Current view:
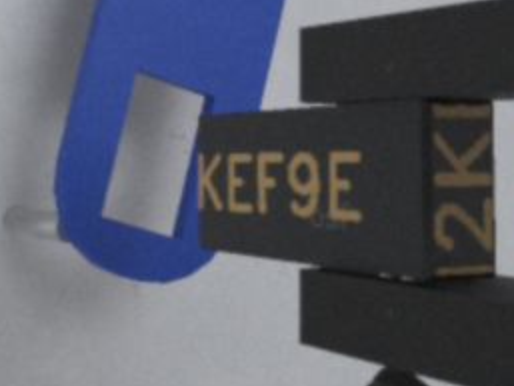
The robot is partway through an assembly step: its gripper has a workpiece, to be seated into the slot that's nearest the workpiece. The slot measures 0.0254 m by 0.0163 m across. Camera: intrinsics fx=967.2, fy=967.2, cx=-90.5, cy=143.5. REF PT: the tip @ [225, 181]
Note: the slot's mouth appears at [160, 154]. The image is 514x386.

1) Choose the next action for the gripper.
Swing the workpiece's back end 3° away from the viewer, pivoting on its tip. Roll it 16° clockwise, as seen from its back end. Shift the workpiece 4 mm toward the top of the picture and 5 mm away from the viewer. Then push it straight in.

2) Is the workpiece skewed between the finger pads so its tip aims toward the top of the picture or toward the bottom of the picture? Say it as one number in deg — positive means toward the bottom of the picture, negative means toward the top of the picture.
1

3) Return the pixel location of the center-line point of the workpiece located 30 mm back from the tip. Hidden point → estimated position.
[389, 186]

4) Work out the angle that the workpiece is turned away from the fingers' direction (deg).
3°

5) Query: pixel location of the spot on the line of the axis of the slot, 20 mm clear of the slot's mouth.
[240, 156]

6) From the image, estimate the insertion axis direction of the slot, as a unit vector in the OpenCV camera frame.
[-0.35, 0.00, 0.94]

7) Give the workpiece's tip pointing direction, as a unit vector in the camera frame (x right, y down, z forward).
[-0.31, 0.02, 0.95]

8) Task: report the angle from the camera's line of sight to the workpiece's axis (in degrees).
36°

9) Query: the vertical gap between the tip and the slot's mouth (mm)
24 mm

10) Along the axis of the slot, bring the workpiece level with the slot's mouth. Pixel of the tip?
[131, 176]

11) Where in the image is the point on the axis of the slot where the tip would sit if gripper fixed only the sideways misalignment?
[256, 156]

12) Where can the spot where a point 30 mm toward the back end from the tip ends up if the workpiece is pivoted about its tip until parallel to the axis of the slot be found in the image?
[398, 191]
